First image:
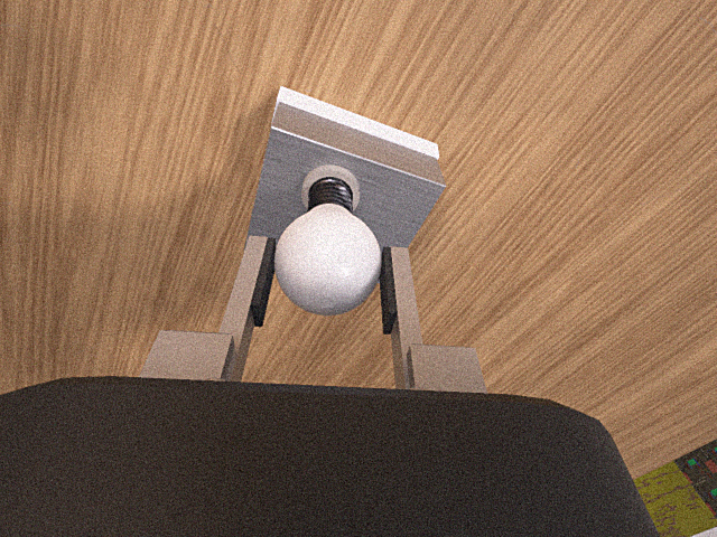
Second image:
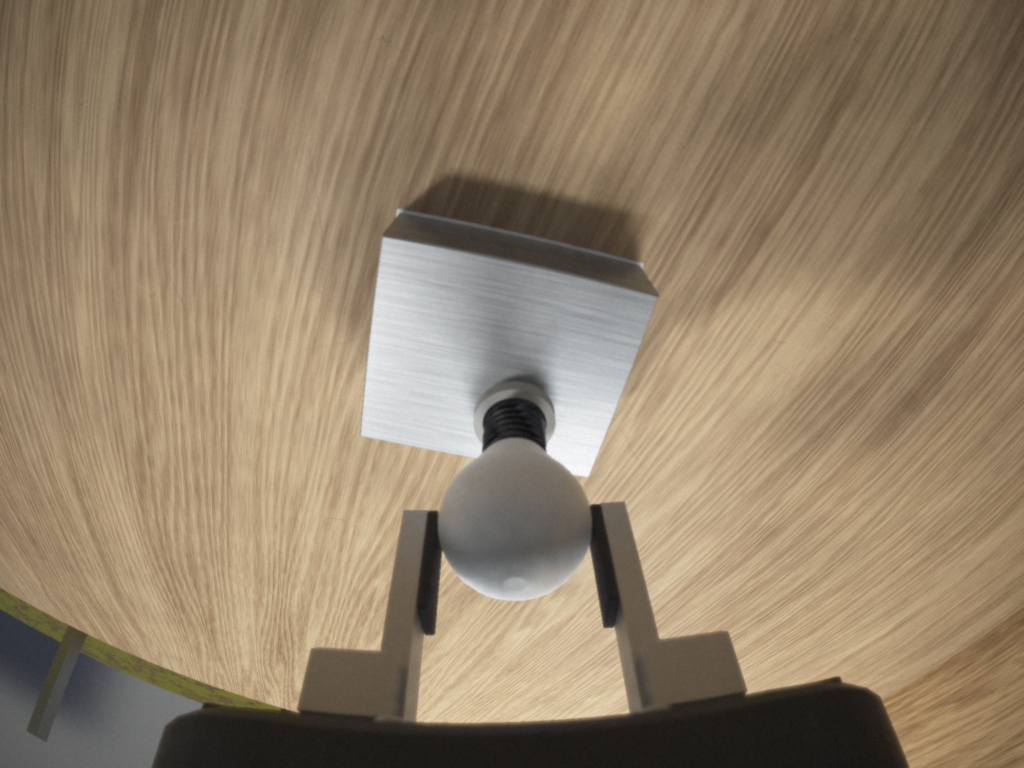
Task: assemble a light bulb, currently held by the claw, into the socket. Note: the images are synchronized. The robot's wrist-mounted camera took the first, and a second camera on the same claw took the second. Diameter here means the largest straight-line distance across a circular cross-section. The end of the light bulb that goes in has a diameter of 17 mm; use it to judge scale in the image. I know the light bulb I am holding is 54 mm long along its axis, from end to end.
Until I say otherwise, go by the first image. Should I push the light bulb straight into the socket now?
Yes. It's lined up and straight, so guide it straight in.
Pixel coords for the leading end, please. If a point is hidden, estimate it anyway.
(330, 196)
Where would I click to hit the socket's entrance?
(330, 196)
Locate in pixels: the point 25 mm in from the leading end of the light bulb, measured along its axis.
(329, 237)
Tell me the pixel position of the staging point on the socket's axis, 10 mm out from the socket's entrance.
(330, 211)
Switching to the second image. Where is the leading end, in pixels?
(514, 425)
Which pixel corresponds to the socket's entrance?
(514, 424)
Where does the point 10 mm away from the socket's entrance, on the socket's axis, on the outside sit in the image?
(514, 447)
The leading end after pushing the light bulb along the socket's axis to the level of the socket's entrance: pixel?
(514, 424)
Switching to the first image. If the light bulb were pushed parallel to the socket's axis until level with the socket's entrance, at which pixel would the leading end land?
(330, 196)
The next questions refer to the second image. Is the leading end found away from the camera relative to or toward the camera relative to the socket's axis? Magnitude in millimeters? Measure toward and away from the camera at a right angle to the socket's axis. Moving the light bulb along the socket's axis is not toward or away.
0 mm
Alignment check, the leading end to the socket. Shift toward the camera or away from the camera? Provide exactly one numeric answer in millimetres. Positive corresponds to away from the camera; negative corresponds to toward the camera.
0
